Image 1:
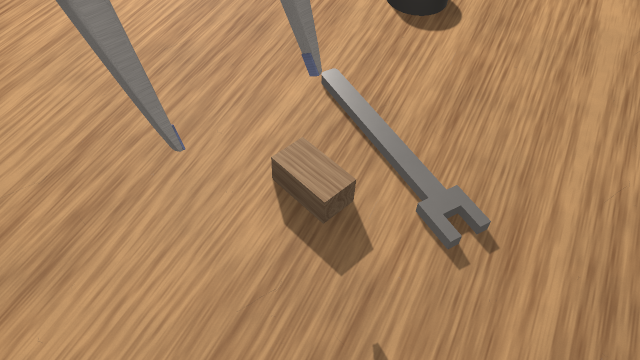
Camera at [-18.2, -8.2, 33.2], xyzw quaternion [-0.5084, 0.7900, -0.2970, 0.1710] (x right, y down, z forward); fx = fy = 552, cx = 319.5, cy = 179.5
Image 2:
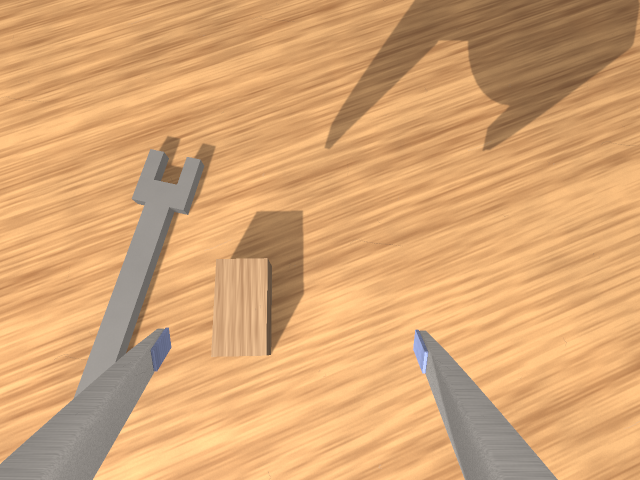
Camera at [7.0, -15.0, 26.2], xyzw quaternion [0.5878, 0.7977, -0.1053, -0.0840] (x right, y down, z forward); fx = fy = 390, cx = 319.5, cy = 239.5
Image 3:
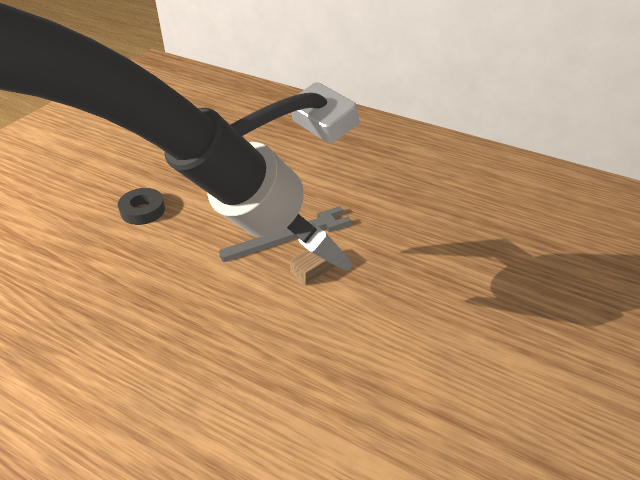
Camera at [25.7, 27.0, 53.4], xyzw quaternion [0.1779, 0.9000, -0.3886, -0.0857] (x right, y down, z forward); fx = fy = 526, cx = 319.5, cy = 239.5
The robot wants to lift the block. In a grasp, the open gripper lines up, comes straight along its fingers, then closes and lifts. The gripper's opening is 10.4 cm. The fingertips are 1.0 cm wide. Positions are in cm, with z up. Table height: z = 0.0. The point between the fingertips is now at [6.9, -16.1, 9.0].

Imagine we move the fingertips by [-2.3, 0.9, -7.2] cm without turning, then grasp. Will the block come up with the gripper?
No.

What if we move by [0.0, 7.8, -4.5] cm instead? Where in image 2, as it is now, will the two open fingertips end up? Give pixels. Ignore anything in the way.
[338, 384] and [536, 385]

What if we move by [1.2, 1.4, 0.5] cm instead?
[185, 377] and [442, 379]

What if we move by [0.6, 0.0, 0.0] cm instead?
[164, 352] and [410, 354]

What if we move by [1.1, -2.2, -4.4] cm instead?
[152, 346] and [348, 347]
